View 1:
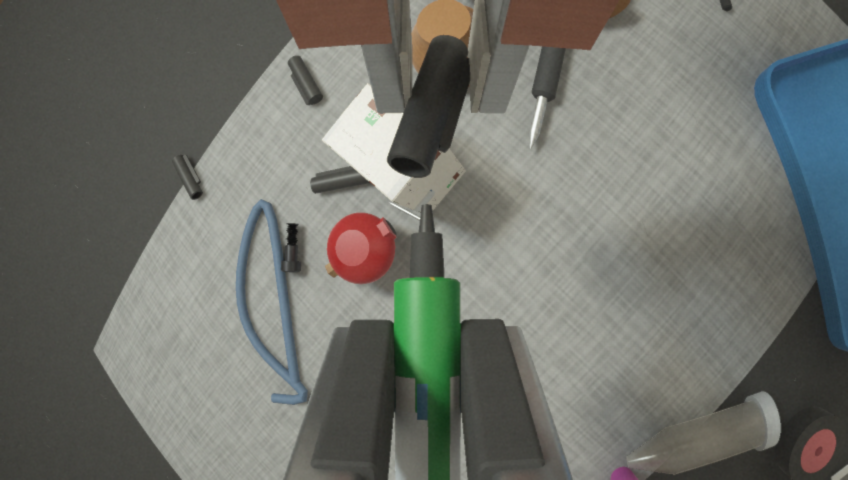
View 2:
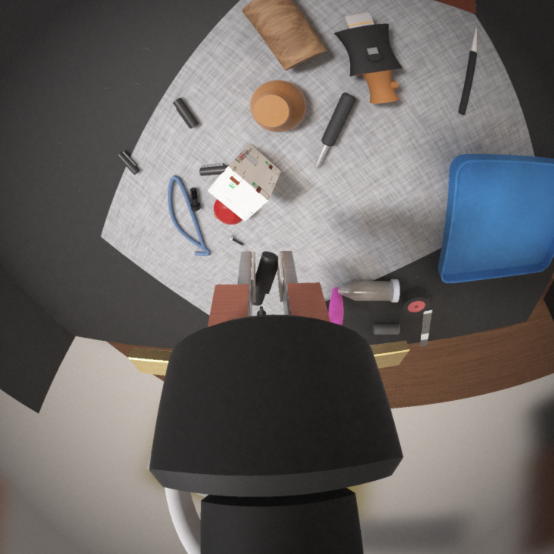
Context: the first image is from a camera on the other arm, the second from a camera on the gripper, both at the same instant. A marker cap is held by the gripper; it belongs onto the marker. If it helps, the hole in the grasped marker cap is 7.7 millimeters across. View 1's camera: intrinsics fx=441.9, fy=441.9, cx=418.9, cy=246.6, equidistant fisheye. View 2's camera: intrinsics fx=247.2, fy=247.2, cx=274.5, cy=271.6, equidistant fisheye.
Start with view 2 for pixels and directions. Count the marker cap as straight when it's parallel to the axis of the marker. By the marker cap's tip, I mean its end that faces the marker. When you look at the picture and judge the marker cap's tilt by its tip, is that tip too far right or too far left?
The tip is too far left.
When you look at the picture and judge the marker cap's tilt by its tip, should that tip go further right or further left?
The tip should go further right.
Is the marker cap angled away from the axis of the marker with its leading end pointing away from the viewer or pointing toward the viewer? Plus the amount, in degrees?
Toward, 8°
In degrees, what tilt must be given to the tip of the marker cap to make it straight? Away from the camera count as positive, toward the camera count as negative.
+8°
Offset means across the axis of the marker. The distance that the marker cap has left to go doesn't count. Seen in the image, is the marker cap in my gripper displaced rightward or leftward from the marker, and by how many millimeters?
Leftward, 3.9 mm
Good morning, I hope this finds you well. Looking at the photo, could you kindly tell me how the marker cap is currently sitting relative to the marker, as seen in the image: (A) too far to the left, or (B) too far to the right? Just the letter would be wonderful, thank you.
A
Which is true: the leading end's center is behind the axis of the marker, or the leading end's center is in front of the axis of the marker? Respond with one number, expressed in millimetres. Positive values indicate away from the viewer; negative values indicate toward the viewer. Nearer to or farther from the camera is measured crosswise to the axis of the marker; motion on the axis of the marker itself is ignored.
-1.7
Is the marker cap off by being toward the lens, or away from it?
Toward the lens, 1.7 mm.
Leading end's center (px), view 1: (408, 167)
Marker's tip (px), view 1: (426, 205)
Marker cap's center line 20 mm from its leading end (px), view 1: (432, 94)
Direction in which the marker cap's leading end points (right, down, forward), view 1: [-0.28, 0.92, -0.29]
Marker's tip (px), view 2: (261, 307)
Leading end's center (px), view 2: (255, 301)
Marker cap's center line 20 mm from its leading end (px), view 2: (263, 276)
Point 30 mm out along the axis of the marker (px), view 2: (260, 274)
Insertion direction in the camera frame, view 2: [-0.02, 0.78, 0.63]
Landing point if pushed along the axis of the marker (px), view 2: (255, 309)
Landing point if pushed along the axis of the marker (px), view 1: (407, 203)
